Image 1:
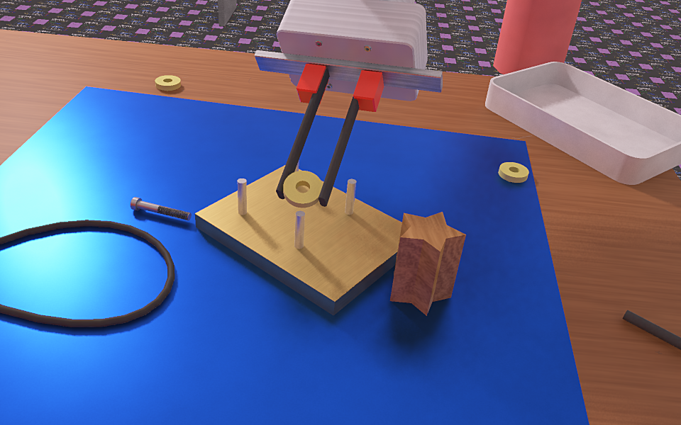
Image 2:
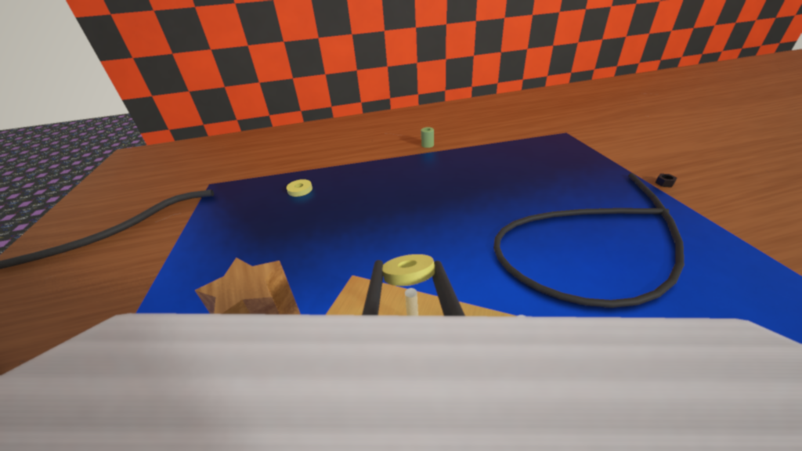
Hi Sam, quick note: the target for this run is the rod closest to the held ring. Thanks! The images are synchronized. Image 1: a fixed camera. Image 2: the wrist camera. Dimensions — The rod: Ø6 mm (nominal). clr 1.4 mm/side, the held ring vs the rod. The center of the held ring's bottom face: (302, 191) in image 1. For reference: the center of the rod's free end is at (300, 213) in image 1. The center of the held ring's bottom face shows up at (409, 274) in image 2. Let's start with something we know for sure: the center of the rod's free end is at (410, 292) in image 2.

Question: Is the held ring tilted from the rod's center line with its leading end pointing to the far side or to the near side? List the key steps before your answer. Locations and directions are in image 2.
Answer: Leading end at (409, 274)
10 mm back along its center line: (405, 254)
If it were straight, that would be at (408, 258)
The difference has a component of 5.9 px to the far side
At about 1.51 px/mm, that's 5.9 / 1.51 = 3.9 mm
Its back end leans asin(3.9 / 10) = 23° that way, so its leading end points to the near side
Answer: near side
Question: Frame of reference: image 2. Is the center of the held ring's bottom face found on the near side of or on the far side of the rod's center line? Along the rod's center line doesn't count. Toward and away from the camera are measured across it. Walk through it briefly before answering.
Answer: Image 2: leading end at (409, 274), rod at (410, 292)
Image 1: leading end at (302, 191), rod at (300, 213)
Let g be the gap along the axis, d the offset away from image 2's camera, and s the offset to the right in image 2
s ≈ -0.2 mm
In image 2 it looks 8.2 mm out along the axis: 0.66 g + 0.75 d = 8.2
In image 1 it looks 13.8 mm out along the axis: 0.81 g - 0.56 d + 0.18 s = 13.8
Solving: g = 15.3 mm, d = -2.5 mm
Answer: near side
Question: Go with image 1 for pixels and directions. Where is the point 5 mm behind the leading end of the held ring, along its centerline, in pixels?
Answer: (302, 187)
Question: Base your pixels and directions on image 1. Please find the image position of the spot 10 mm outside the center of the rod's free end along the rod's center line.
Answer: (300, 200)
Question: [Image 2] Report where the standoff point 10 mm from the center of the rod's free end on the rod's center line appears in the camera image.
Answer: (409, 278)
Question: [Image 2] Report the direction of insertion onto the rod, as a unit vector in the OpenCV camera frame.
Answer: [0.07, 0.80, 0.60]
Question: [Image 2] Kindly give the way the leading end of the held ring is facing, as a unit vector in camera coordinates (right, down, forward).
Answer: [0.17, 0.96, 0.24]
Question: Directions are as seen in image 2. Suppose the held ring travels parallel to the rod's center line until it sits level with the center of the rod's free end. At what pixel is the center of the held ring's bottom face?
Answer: (410, 296)
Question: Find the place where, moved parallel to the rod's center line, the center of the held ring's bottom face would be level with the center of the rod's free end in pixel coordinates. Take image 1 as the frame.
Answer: (301, 211)
